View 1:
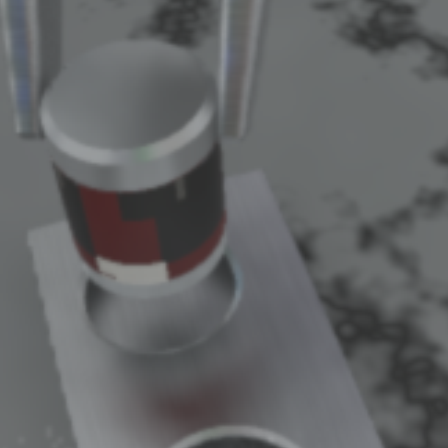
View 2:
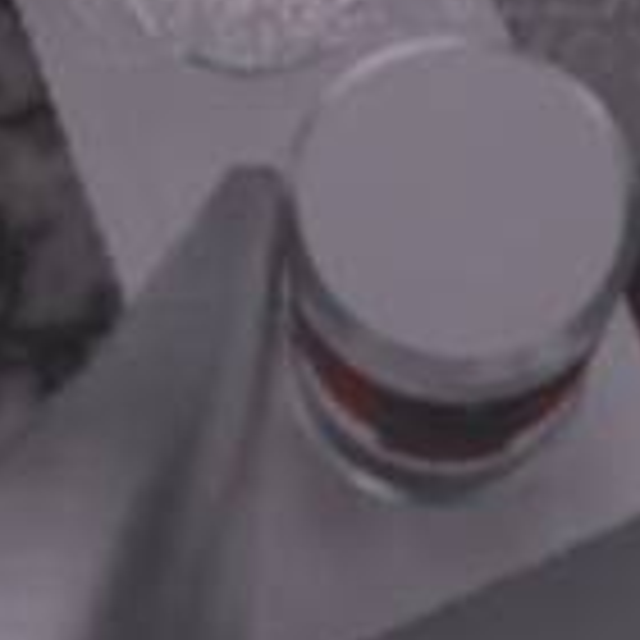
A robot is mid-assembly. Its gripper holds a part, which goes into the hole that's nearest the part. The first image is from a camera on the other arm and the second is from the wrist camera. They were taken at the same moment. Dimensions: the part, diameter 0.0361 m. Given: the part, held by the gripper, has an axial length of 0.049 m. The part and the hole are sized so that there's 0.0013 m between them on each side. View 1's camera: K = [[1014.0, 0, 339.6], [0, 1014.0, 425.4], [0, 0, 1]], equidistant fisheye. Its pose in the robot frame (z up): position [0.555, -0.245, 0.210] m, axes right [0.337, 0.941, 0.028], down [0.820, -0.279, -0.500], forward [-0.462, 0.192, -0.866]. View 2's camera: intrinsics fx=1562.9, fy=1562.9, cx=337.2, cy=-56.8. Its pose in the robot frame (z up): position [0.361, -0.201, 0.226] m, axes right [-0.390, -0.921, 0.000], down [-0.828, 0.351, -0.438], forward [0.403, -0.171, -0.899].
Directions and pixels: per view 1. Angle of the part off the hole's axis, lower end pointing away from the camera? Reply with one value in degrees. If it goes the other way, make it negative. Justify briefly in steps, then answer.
If it were straight, the part would be seen about 41° from end-on
It's seen about 38° from end-on
Its top leans 41 - 38 = 3° closer to the camera, so its lower end points farther from the camera
Answer: 3

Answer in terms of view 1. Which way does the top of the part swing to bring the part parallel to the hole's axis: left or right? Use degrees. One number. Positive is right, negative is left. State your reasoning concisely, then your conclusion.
Lower end at (152, 240)
30 mm back along its center line: (137, 155)
If it were straight, that would be at (136, 150)
The difference has a component of 0.7 px right
At about 4.67 px/mm, that's 0.7 / 4.67 = 0.1 mm
Its top leans asin(0.1 / 30) = 0° that way
Answer: 0

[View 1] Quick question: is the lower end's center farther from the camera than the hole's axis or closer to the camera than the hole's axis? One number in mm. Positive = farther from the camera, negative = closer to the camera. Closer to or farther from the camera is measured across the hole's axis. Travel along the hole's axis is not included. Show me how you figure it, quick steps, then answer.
View 1: lower end at (152, 240), hole at (158, 285)
View 2: lower end at (441, 326), hole at (434, 344)
Let g be the gap along the axis, d the offset away from view 1's camera, and s the offset to the right in view 1
s ≈ 0.4 mm
In view 1 it looks 10.7 mm out along the axis: 0.63 g + 0.78 d = 10.7
In view 2 it looks 2.3 mm out along the axis: 0.21 g - 0.81 d - 0.55 s = 2.3
Solving: g = 15.8 mm, d = 1.0 mm
Answer: 1.0
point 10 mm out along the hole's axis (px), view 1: (154, 259)
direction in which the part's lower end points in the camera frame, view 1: [-0.05, 0.46, 0.89]
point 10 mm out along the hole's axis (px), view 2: (438, 328)
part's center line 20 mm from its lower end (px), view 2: (447, 280)
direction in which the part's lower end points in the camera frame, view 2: [0.02, 0.48, 0.88]
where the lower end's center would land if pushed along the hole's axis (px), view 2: (434, 352)
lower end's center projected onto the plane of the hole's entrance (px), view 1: (159, 281)
